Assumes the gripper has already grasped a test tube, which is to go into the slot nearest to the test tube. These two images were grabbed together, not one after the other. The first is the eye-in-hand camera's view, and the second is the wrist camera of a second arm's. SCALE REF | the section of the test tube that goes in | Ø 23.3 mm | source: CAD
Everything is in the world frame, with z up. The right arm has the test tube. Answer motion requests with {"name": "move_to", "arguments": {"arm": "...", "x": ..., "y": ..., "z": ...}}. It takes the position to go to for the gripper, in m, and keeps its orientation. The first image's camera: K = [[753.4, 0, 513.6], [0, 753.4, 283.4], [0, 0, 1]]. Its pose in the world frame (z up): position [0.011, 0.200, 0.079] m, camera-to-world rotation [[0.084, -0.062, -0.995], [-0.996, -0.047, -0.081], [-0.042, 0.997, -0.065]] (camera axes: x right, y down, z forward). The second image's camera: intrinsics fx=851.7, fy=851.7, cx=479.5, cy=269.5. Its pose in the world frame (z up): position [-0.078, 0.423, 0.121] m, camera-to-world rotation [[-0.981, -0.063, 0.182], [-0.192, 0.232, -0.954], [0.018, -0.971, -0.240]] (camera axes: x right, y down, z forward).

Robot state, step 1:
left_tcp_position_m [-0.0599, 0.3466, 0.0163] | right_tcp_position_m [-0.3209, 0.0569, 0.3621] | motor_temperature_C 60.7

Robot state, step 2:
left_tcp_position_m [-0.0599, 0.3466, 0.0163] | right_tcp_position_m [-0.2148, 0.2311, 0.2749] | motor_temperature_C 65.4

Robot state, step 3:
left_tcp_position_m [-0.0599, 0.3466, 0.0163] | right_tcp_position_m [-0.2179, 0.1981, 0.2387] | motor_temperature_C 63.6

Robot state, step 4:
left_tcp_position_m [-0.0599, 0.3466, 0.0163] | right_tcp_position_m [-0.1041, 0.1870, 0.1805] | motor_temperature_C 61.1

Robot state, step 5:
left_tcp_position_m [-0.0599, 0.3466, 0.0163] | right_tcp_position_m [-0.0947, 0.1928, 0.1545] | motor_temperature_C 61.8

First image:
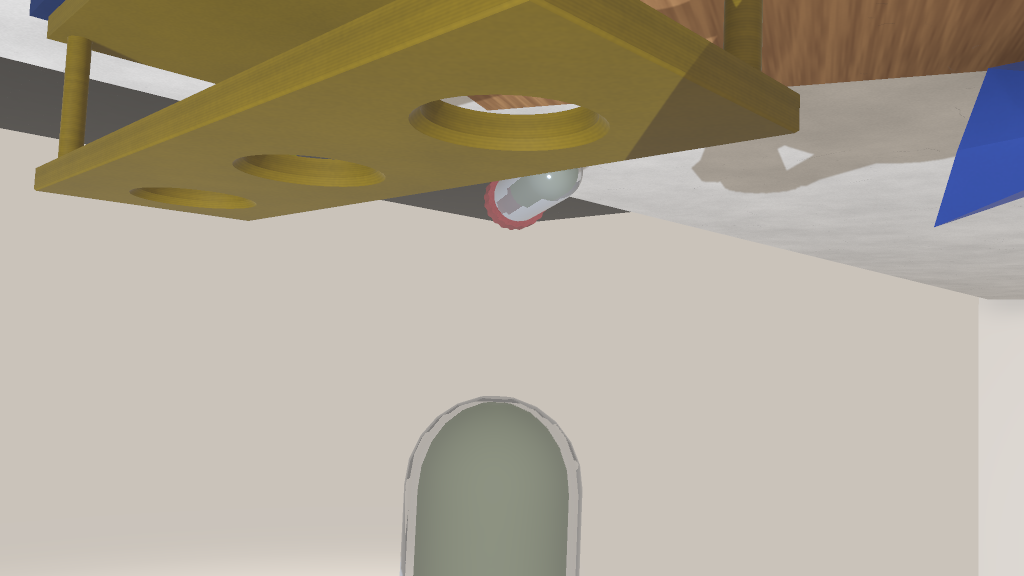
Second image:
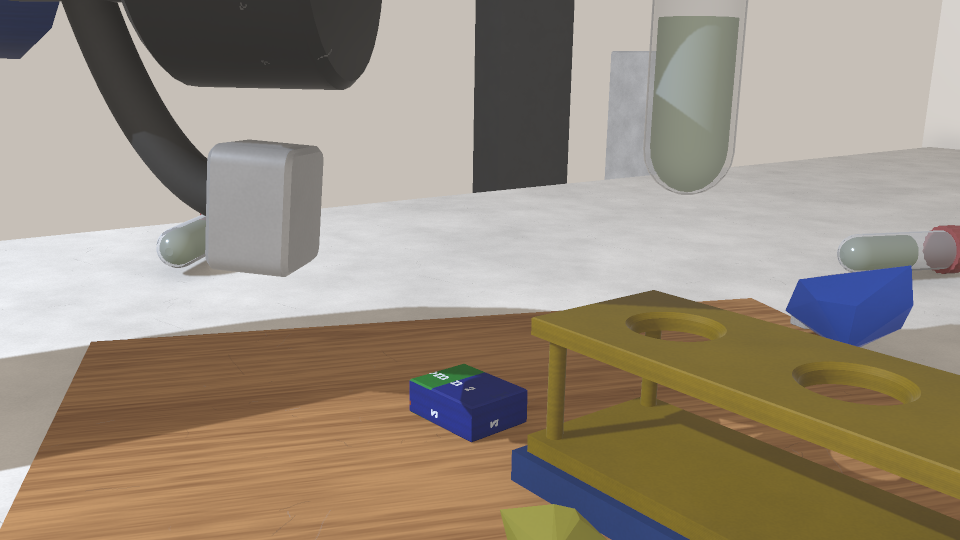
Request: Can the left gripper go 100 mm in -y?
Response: {"name": "move_to", "arguments": {"arm": "left", "x": -0.0599, "y": 0.2466, "z": 0.0163}}
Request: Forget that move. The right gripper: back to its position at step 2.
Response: {"name": "move_to", "arguments": {"arm": "right", "x": -0.2148, "y": 0.2311, "z": 0.2749}}
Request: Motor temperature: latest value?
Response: 61.8 C
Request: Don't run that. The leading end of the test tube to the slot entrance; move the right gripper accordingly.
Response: {"name": "move_to", "arguments": {"arm": "right", "x": -0.0948, "y": 0.1928, "z": 0.1179}}
